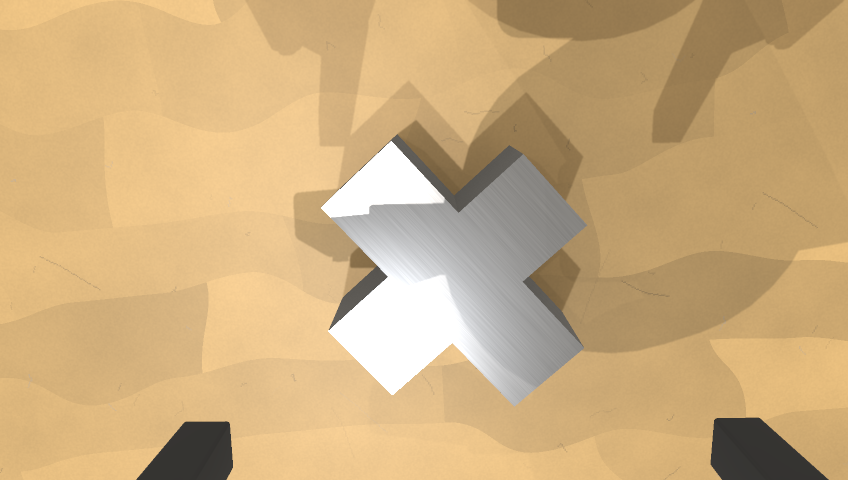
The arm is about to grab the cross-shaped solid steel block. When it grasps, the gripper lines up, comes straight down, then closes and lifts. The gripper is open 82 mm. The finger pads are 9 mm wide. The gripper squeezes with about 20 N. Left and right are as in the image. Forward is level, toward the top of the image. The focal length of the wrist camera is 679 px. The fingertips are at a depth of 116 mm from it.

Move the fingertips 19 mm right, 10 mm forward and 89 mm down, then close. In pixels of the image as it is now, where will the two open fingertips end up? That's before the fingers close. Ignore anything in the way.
(380, 262) and (658, 259)

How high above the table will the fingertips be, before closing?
12 mm

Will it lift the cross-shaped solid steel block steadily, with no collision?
No.
